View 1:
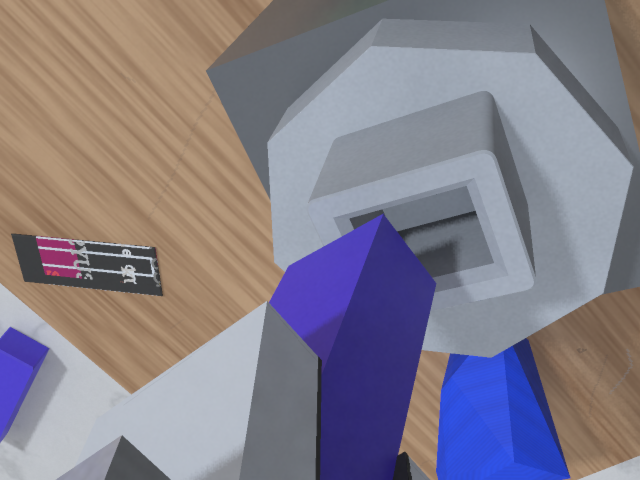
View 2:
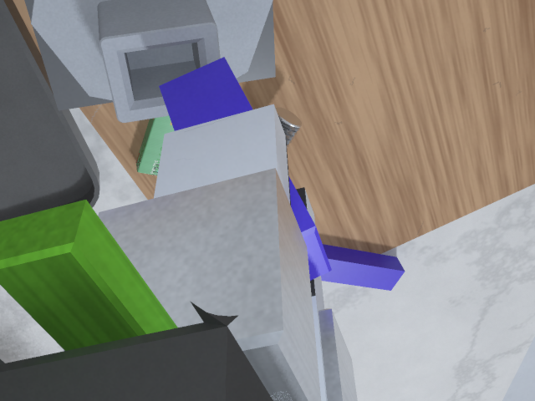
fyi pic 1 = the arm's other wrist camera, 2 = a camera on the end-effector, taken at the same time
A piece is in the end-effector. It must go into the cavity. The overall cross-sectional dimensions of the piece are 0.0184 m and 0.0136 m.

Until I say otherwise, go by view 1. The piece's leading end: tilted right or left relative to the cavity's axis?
right
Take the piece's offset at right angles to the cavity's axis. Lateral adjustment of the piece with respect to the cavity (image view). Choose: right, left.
Right
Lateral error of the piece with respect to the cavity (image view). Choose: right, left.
Left
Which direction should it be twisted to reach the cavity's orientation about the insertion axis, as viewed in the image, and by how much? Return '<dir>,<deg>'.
clockwise,15.3
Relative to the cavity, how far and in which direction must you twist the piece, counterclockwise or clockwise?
Twist it 15.3° clockwise.
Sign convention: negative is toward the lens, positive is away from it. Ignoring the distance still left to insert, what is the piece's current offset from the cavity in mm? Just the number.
2
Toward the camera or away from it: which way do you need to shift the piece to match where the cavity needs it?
Toward
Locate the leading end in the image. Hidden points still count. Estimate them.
(361, 271)
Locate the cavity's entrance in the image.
(420, 246)
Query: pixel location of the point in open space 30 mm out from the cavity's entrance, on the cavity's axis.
(403, 375)
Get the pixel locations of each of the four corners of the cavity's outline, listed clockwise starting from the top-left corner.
(347, 224), (466, 191), (494, 269), (379, 296)
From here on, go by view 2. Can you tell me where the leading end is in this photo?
(200, 90)
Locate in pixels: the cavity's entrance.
(165, 75)
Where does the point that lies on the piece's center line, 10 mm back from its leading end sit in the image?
(209, 110)
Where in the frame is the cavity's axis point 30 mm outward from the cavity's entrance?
(179, 135)
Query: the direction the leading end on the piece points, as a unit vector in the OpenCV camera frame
[-0.30, -0.63, 0.72]
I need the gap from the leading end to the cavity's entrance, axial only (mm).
7
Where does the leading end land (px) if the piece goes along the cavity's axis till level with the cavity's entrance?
(196, 78)
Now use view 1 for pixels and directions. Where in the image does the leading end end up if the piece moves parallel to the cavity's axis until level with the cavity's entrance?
(367, 247)
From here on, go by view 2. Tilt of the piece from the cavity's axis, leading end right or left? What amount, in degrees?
3.7° left
